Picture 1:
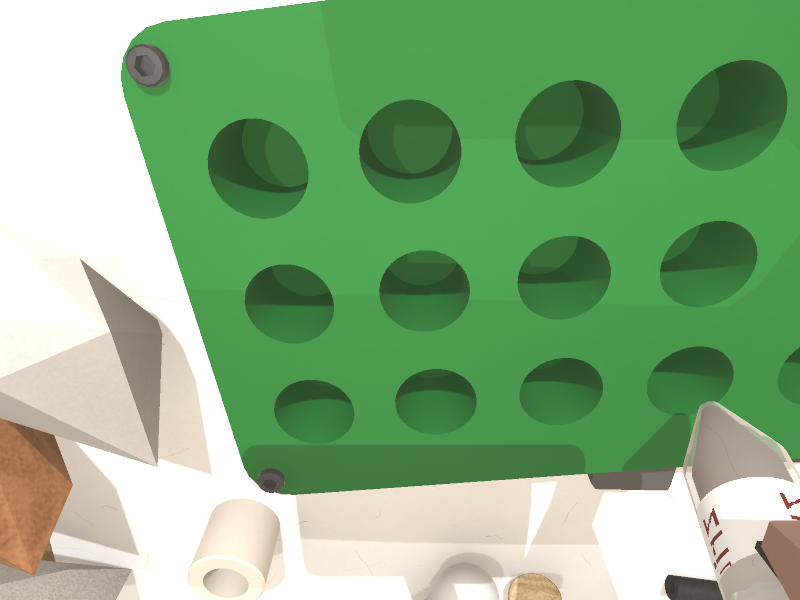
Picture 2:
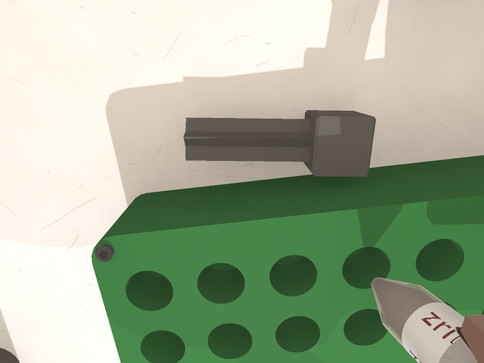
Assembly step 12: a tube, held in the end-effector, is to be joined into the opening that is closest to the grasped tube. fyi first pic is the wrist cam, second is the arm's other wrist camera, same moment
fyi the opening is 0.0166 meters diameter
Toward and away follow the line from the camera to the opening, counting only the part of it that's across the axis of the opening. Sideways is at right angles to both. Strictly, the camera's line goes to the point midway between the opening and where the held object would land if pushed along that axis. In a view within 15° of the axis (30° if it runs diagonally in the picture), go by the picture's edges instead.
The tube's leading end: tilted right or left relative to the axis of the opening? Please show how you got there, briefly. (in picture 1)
Leading end at [710, 409]
20 mm back along its center line: [748, 498]
If it were straight, that would be at [776, 493]
The difference has a component of 25.5 px left
At about 7.04 px/mm, that's 25.5 / 7.04 = 3.6 mm
Its tail end leans asin(3.6 / 20) = 10° that way, so its leading end points right
Answer: Right
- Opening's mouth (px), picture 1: [689, 382]
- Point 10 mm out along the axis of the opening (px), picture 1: [715, 414]
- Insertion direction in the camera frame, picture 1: [0.01, -0.45, 0.89]
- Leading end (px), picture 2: [376, 282]
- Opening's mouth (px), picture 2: [366, 268]
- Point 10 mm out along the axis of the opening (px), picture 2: [378, 286]
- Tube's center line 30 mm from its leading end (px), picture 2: [452, 350]
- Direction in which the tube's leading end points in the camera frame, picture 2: [-0.19, -0.23, 0.96]
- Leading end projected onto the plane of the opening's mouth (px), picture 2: [366, 268]
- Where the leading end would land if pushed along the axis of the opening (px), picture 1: [689, 382]
